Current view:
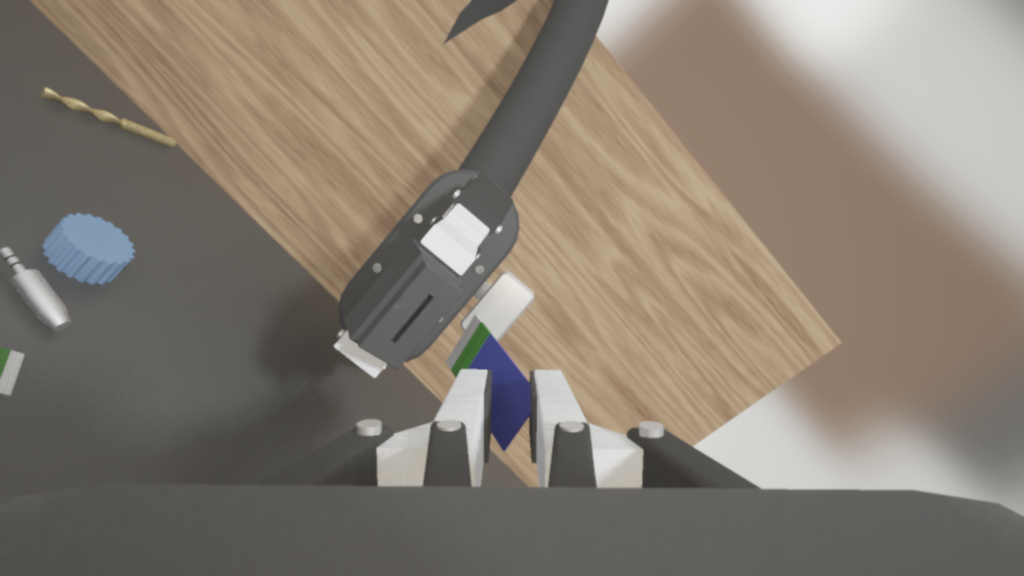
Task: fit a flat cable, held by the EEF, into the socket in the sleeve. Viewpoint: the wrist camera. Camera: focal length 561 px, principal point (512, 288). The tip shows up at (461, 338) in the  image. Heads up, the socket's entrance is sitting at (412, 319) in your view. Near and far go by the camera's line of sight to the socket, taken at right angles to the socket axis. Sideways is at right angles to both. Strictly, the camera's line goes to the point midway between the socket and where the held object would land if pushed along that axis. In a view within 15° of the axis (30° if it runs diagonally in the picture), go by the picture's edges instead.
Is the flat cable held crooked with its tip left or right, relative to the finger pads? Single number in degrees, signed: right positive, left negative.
-28.9

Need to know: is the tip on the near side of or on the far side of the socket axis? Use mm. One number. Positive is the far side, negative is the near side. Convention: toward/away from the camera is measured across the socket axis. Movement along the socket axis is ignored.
+8.4

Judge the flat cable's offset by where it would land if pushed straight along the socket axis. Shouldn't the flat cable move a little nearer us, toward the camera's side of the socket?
Yes

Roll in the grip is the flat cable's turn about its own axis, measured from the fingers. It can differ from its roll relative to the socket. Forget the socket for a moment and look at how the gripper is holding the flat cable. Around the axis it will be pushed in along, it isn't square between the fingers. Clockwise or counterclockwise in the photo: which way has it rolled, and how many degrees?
clockwise, 35.6 degrees

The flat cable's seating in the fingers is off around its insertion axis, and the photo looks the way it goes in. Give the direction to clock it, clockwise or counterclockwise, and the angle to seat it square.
counterclockwise, 35.6°

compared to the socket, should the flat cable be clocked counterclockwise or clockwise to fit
clockwise

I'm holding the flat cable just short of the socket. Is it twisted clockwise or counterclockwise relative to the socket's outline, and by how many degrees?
Counterclockwise, 13.4 degrees.

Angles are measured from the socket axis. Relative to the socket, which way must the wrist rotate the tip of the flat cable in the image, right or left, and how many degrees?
Right, 3.5 degrees

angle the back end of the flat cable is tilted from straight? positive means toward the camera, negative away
-14.3°

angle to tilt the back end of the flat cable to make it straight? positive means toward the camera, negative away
+14.3°
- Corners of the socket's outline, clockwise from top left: (429, 294), (433, 297), (394, 344), (390, 341)
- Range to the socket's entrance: 18.3 cm
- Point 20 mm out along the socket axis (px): (425, 348)
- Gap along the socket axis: 11.2 mm
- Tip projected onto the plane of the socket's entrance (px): (452, 323)
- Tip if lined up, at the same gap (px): (419, 335)
